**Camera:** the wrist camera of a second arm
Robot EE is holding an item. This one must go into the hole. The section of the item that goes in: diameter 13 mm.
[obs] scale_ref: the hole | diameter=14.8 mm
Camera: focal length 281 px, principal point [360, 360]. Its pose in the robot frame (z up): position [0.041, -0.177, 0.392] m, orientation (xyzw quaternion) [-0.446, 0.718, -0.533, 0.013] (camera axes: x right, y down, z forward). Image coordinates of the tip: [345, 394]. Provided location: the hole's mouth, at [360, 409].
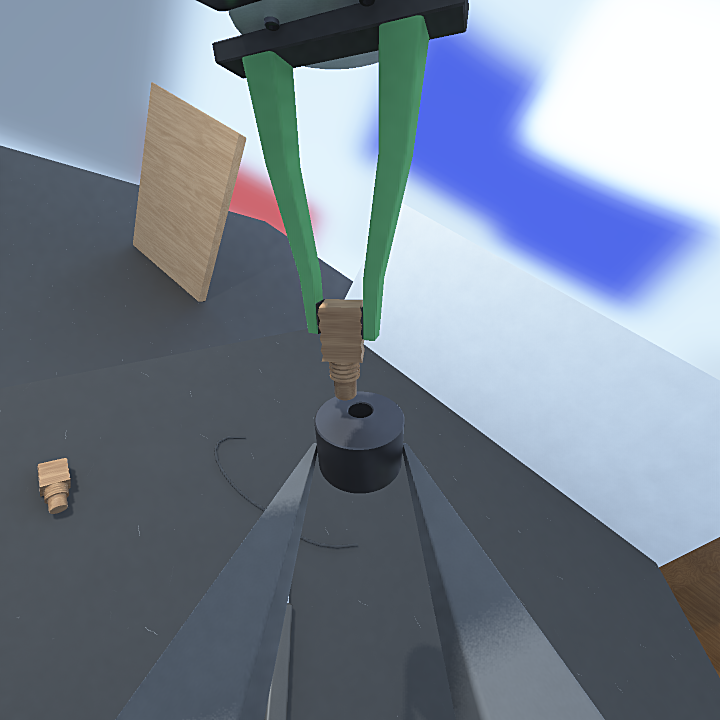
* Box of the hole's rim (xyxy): [348, 402, 372, 417]
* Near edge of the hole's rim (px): [360, 417]
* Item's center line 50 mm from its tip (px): [342, 312]
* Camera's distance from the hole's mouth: 17.2 cm
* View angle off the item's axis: 56 degrees
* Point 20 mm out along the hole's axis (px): [359, 381]
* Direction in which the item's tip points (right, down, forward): [0.01, 0.89, 0.46]
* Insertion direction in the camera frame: [0.01, 0.89, 0.46]
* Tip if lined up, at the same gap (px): [360, 395]
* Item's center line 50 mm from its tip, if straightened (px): [342, 312]
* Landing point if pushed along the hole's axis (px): [346, 408]
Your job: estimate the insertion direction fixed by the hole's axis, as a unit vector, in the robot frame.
[-0.34, -0.32, -0.88]
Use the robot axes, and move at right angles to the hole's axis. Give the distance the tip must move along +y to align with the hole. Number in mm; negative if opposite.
-5
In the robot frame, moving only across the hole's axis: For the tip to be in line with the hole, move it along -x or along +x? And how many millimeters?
-x, 6 mm
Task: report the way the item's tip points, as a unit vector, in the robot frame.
[-0.34, -0.32, -0.88]
